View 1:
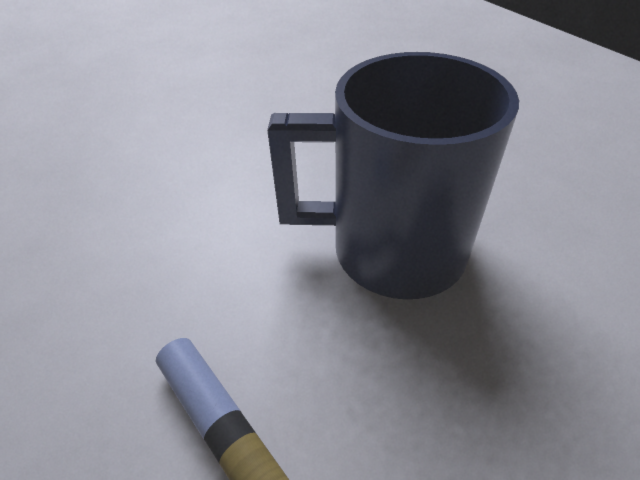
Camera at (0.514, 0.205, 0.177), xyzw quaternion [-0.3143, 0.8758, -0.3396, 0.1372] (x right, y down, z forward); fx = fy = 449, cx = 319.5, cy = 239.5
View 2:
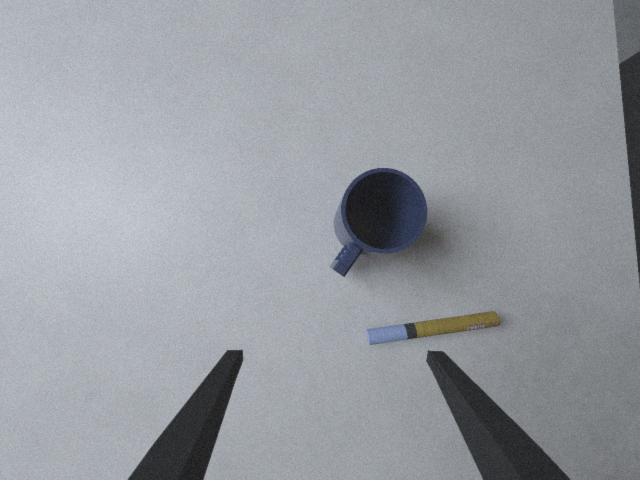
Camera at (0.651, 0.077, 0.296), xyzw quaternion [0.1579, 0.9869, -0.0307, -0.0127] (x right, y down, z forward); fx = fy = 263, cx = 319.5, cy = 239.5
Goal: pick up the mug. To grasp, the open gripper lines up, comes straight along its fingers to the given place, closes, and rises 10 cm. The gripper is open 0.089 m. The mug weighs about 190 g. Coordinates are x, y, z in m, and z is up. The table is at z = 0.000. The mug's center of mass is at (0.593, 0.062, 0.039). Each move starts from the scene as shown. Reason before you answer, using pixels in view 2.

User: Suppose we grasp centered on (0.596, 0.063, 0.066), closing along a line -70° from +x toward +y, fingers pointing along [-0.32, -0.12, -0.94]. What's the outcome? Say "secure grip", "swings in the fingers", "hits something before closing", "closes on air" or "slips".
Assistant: Open fingertips: (339, 184) and (402, 262)
Their height above the table: 0.066 m
Way in: clear.
The fingers overlap it by 0.025 m from their tips.
Width at the pads: 0.067 m
Once gripped, the pads press on it about 10° from head-on.
Weight: about 190 g
Center of mass: (367, 224)
The pads can hold that.
Answer: secure grip

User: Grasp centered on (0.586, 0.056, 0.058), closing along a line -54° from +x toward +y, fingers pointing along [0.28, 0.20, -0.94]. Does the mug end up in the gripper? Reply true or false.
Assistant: Open fingertips: (337, 184) and (416, 242)
Their height above the table: 0.058 m
Way in: clear.
The fingers overlap it by 0.033 m from their tips.
Width at the pads: 0.067 m
Once gripped, the pads press on it head-on.
Weight: about 190 g
Center of mass: (367, 224)
The pads can hold that.
Answer: true
